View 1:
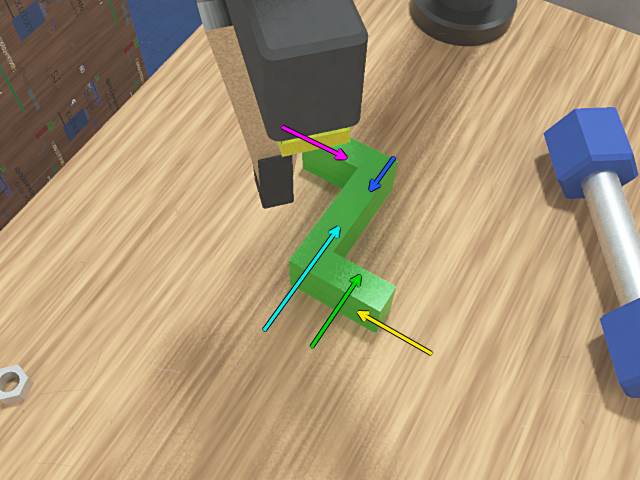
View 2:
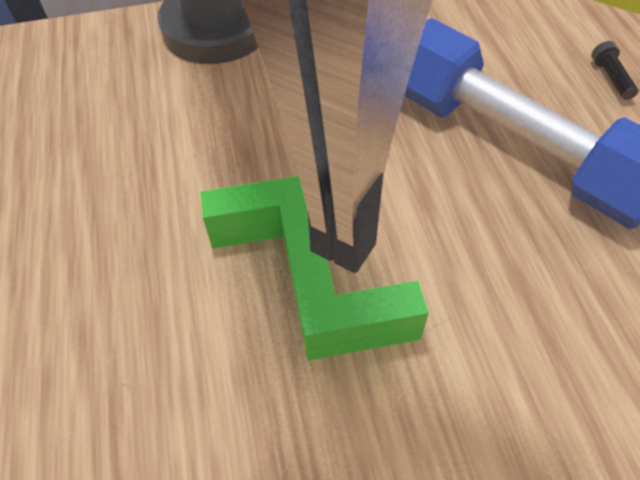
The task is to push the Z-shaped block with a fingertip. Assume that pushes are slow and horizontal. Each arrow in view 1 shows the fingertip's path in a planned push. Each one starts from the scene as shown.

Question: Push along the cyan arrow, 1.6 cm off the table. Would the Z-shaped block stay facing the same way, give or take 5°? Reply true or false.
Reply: true

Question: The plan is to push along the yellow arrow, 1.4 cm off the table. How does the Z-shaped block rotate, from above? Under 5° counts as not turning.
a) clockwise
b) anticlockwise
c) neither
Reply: a

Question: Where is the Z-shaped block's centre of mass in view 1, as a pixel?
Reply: (344, 221)

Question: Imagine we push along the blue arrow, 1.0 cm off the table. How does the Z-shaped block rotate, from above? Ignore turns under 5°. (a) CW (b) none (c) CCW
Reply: b
